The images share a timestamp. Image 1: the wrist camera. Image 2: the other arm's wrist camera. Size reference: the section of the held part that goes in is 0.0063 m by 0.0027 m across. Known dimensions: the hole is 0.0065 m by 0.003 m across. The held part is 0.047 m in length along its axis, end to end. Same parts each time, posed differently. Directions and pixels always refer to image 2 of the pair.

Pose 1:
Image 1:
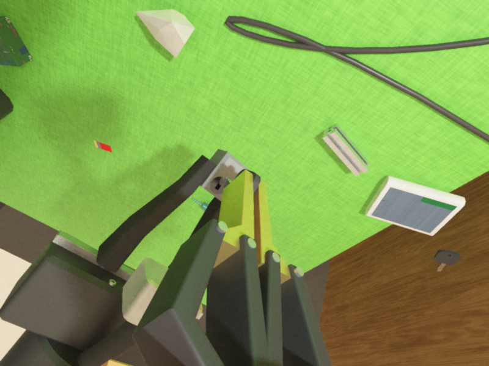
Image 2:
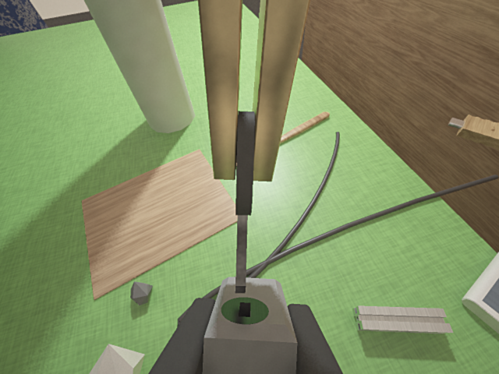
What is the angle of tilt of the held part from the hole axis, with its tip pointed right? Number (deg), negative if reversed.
1
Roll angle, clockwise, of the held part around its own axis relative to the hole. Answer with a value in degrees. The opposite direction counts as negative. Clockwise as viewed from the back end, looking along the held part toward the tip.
-4
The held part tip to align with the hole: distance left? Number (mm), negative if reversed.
-1
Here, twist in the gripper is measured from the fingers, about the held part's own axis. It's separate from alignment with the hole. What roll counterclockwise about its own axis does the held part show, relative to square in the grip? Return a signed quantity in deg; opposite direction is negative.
0
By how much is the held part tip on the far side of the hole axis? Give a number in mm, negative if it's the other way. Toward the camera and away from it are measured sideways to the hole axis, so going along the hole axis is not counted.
4
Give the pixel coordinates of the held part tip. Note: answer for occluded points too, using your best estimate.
(240, 291)
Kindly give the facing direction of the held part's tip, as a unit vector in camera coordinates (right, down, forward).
[-0.03, 1.00, 0.00]

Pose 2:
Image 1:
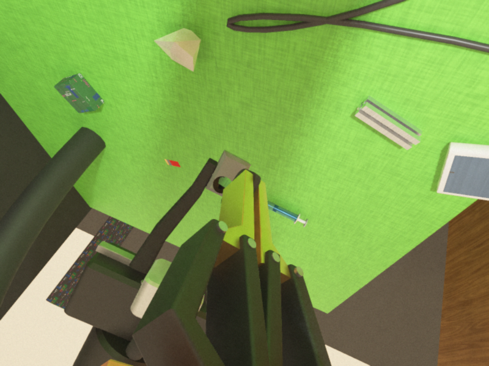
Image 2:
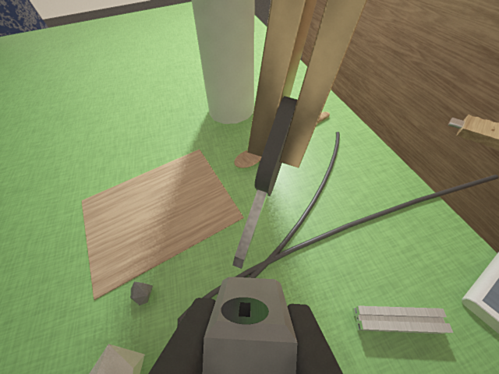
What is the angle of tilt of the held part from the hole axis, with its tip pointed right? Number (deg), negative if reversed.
-17
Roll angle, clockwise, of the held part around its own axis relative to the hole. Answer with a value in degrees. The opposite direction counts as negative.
7
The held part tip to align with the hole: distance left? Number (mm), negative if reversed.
-2
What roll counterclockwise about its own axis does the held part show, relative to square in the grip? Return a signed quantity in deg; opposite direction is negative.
0
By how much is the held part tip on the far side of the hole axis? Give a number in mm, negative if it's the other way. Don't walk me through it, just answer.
5
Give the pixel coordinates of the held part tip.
(237, 266)
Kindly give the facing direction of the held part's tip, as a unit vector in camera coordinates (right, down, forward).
[-0.33, 0.94, -0.09]

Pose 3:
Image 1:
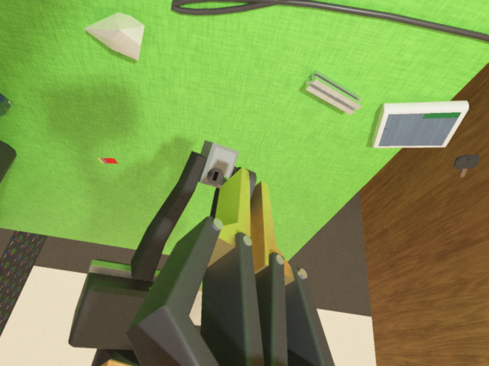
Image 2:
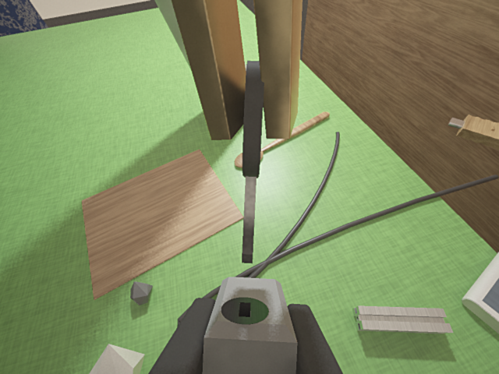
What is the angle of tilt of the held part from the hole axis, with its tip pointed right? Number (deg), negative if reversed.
0
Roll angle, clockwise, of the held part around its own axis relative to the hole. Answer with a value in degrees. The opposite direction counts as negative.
0
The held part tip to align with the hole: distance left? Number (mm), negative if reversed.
0
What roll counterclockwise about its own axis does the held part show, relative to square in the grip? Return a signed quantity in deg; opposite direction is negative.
16
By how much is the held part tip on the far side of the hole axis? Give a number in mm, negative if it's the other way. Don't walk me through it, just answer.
0
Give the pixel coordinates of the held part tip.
(247, 262)
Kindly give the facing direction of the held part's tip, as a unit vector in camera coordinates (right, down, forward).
[-0.05, 1.00, 0.01]

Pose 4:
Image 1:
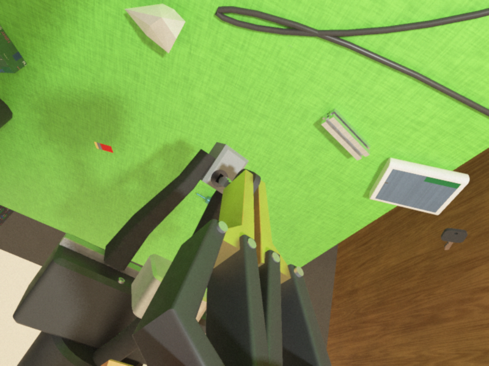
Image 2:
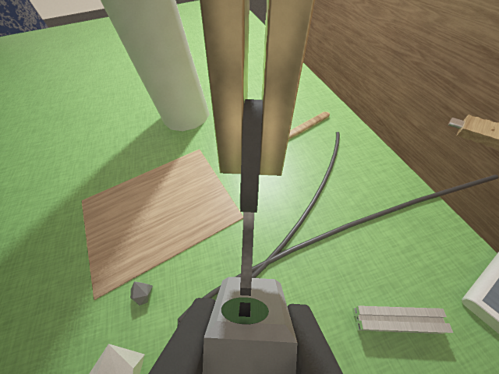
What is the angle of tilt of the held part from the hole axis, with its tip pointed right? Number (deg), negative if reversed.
0
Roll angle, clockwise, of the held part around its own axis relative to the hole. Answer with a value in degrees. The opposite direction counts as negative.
0
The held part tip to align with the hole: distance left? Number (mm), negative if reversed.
0
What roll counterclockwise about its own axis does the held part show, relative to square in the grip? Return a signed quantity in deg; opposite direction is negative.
0
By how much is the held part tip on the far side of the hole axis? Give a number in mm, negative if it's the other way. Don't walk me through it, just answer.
0
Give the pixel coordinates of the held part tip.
(245, 293)
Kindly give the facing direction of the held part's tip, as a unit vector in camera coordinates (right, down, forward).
[-0.04, 1.00, 0.01]

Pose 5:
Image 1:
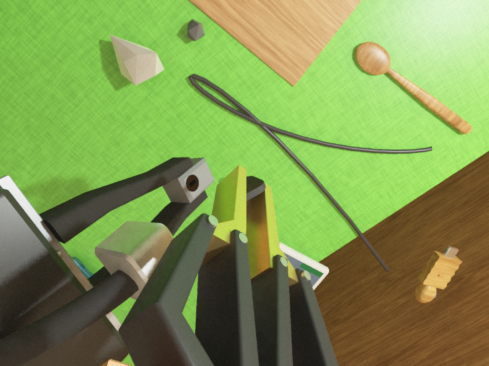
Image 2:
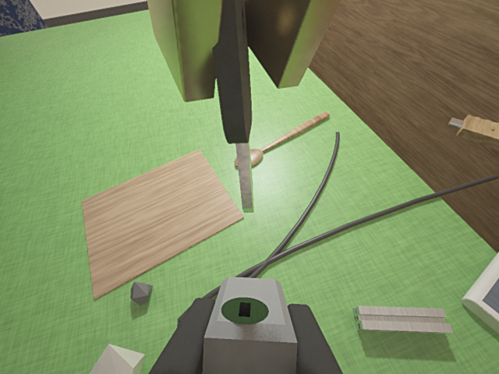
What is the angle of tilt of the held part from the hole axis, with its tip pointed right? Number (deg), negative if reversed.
6
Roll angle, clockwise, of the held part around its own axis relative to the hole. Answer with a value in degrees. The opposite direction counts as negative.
2
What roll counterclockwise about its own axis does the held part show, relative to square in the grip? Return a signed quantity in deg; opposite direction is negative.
-31
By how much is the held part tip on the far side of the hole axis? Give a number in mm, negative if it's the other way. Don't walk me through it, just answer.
4
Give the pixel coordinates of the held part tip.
(249, 210)
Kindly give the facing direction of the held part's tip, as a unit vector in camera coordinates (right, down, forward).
[0.07, 0.86, 0.50]

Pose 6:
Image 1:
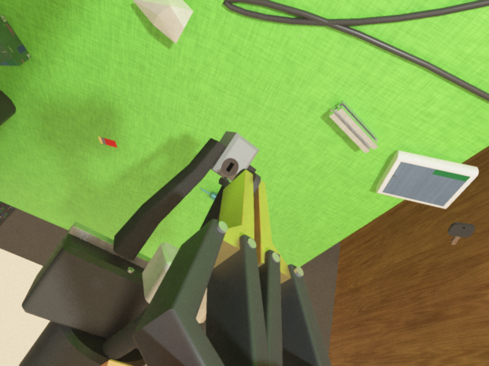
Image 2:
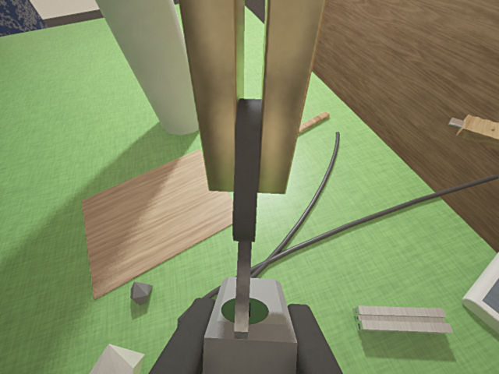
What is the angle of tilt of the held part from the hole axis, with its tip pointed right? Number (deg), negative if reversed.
0
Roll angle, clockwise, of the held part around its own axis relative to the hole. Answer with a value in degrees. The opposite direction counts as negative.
0
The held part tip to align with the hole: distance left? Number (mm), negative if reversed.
-1
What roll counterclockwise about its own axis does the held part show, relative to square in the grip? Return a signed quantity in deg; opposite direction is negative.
0
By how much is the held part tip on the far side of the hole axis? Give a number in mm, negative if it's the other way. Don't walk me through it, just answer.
-10
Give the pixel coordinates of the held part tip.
(241, 335)
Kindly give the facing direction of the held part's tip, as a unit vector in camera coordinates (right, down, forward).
[-0.04, 1.00, 0.01]
